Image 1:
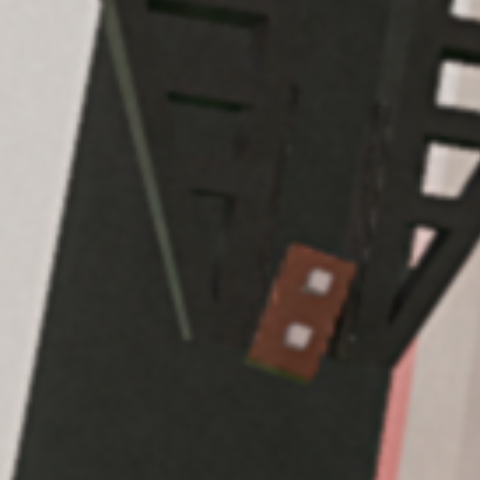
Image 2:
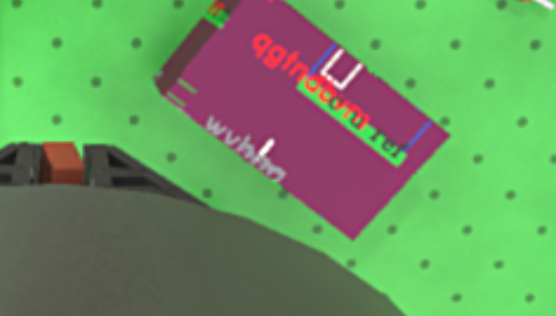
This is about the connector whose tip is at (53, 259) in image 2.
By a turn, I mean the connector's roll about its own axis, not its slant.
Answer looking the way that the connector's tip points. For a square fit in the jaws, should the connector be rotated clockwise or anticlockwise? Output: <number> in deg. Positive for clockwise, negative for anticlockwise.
11.4
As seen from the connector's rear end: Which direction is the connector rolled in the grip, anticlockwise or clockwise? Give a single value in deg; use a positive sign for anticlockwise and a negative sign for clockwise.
11.4
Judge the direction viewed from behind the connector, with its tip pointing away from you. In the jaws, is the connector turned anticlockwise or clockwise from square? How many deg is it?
11.4° anticlockwise
